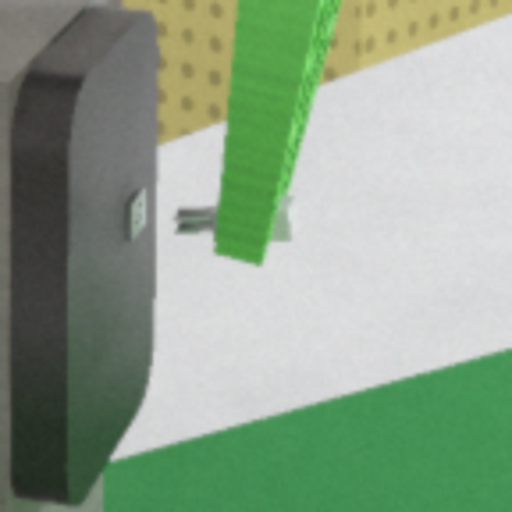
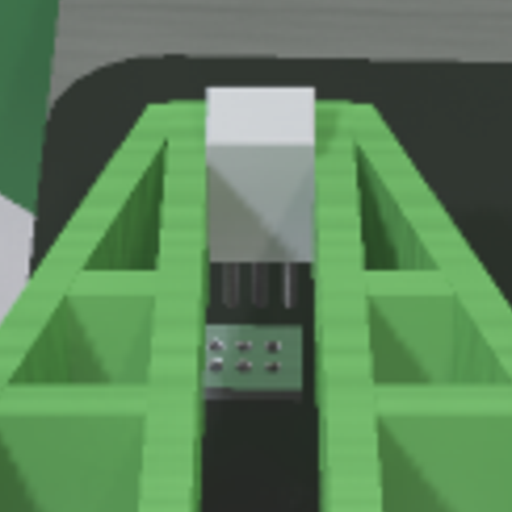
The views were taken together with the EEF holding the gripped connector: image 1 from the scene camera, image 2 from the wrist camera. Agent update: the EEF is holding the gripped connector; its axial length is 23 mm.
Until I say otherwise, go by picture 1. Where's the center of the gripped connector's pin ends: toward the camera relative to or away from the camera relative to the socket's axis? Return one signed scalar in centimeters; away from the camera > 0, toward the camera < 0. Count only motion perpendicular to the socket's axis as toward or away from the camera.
-0.1
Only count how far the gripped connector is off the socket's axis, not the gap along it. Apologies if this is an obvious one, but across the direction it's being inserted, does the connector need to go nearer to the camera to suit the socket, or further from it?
further
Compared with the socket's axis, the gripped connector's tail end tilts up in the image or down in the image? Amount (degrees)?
Up, 8°
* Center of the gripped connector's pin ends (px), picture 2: (260, 292)
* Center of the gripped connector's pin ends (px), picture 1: (177, 220)
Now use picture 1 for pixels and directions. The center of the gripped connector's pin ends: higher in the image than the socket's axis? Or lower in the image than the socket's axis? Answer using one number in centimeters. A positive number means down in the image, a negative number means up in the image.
0.0
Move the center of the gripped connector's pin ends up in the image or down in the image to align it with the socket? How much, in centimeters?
0.0 cm
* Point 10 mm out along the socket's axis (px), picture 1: (187, 220)
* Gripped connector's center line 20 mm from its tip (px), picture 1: (277, 218)
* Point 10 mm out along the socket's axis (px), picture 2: (247, 275)
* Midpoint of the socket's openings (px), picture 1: (138, 214)
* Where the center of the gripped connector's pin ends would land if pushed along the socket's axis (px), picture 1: (137, 215)
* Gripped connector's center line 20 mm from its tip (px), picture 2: (260, 140)
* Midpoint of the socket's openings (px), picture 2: (244, 356)
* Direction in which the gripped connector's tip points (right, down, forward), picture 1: [-0.95, 0.08, 0.32]
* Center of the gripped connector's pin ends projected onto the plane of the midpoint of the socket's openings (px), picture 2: (257, 357)
